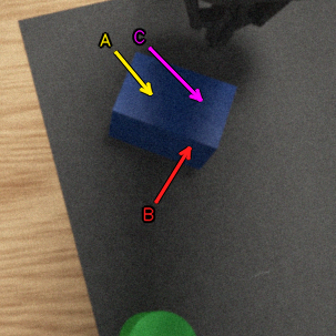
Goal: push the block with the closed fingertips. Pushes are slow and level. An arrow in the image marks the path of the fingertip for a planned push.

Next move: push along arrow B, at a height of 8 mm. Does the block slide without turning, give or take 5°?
No.
